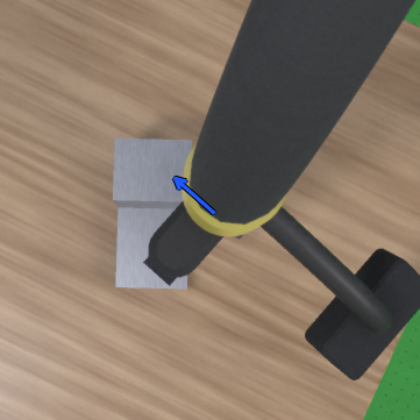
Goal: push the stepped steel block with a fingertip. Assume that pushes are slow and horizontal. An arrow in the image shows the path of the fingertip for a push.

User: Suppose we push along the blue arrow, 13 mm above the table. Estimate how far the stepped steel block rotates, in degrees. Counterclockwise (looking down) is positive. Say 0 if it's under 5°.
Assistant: 25
